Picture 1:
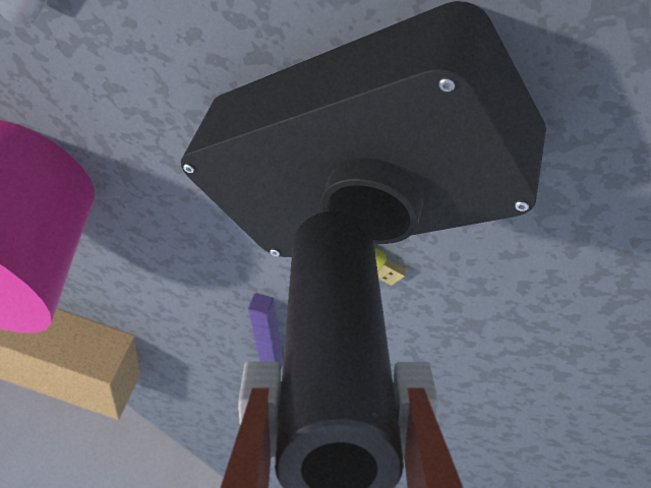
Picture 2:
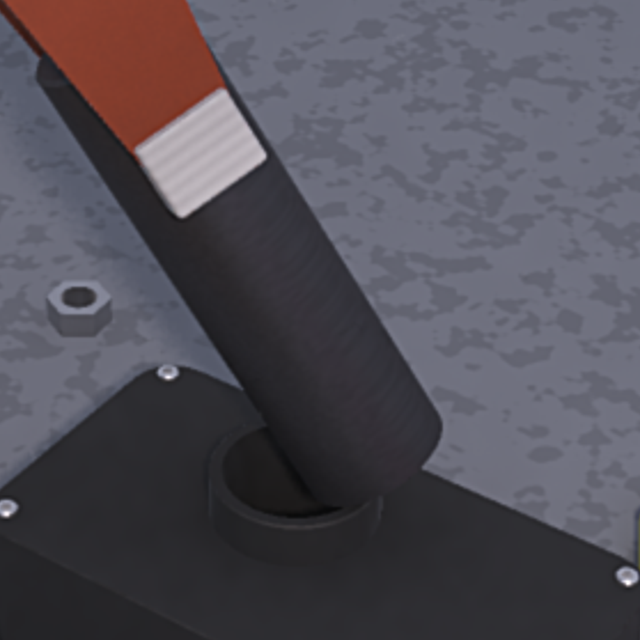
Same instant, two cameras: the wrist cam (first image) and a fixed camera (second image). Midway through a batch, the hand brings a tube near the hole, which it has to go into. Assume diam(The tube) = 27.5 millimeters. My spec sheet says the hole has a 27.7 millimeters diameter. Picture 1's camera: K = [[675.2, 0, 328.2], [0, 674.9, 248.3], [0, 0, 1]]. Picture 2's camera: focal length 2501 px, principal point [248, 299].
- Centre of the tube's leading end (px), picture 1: [333, 247]
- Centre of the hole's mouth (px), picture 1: [368, 214]
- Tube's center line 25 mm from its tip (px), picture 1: [334, 287]
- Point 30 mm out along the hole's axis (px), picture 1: [344, 289]
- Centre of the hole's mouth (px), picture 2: [295, 469]
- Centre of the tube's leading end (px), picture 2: [376, 454]
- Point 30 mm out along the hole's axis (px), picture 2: [299, 341]
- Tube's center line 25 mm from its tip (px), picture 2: [310, 352]
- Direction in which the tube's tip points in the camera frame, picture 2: [0.49, 0.75, 0.44]
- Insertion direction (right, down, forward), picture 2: [-0.01, 0.81, 0.59]
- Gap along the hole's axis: 8.1 mm
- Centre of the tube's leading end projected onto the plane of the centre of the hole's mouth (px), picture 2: [374, 487]
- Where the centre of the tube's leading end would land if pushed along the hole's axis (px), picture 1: [339, 228]

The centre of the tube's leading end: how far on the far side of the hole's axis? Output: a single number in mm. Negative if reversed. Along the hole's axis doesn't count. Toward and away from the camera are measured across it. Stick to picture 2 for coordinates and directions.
-4.3

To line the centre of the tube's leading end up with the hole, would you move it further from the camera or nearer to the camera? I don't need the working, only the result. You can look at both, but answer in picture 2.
Further

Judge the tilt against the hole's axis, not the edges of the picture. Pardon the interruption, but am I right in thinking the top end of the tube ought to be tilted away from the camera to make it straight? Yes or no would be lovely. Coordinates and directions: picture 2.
No

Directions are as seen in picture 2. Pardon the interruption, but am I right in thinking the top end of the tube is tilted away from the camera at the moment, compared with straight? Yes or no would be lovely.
Yes

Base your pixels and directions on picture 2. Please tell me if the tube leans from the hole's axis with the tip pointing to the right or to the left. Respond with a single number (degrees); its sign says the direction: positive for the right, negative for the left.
30.3
